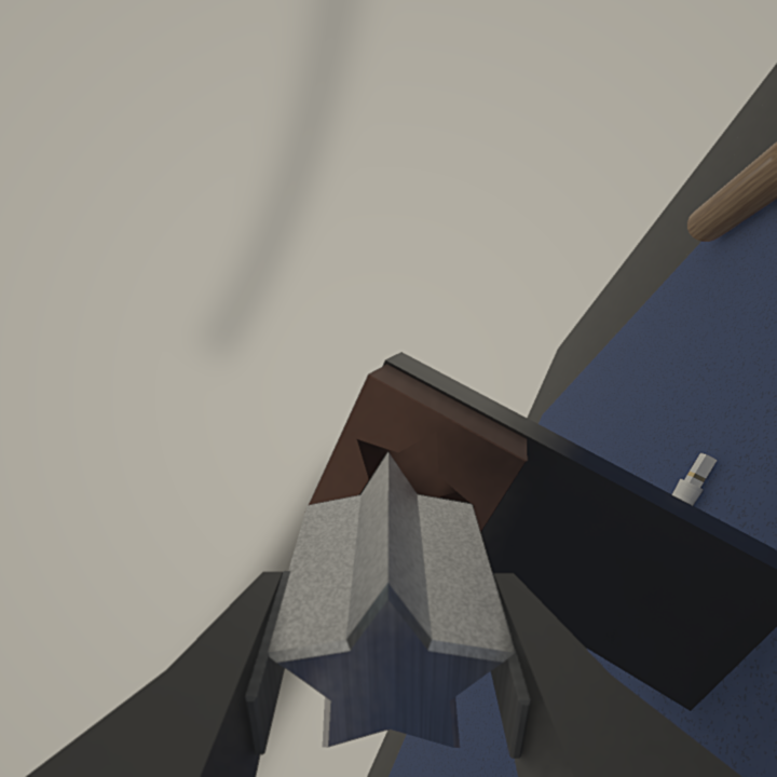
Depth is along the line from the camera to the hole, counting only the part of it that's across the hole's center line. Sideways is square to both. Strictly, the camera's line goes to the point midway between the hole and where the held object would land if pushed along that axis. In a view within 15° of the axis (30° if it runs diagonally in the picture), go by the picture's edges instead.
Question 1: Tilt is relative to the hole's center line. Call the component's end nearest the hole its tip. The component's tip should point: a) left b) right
b

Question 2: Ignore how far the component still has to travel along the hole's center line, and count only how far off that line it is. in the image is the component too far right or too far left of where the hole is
too far right

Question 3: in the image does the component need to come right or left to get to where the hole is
left

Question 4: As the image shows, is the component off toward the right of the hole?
Yes

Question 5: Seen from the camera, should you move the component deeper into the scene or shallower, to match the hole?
Deeper

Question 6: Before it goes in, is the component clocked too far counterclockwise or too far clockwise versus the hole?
counterclockwise

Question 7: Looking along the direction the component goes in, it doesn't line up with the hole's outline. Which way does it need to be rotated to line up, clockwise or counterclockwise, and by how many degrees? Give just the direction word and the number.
clockwise 25
